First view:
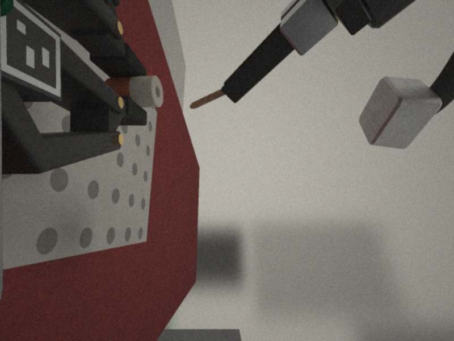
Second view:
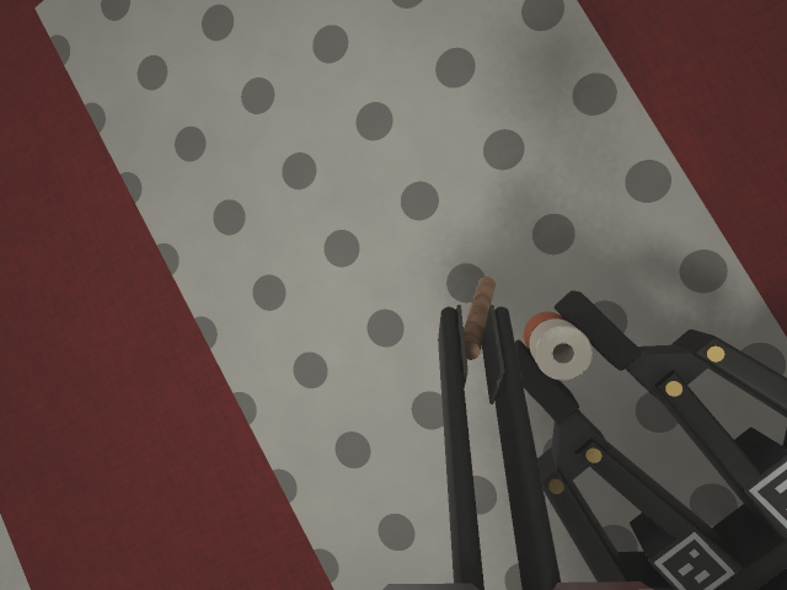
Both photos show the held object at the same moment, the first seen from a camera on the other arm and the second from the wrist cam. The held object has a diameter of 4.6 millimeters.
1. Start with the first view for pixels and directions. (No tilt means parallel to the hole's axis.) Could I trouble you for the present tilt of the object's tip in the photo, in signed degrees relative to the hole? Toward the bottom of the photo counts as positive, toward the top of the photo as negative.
+21°

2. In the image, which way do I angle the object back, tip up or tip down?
Tip up

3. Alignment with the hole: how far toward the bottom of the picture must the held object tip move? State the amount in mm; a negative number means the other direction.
-9.9

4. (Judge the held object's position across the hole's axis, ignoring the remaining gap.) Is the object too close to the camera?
No.

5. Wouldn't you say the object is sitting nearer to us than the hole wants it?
No
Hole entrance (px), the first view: [158, 91]
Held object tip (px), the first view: [190, 107]
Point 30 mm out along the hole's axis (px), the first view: [212, 88]
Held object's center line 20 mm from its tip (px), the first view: [216, 94]
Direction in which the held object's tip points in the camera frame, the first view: [-0.91, 0.35, 0.22]
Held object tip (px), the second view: [487, 280]
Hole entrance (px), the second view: [563, 353]
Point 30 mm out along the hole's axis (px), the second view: [592, 387]
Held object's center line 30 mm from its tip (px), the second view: [472, 338]
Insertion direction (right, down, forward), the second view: [0.13, -0.10, 0.99]
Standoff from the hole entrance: 10.0 mm
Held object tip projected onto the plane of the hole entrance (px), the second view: [486, 277]
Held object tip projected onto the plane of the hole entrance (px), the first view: [176, 107]
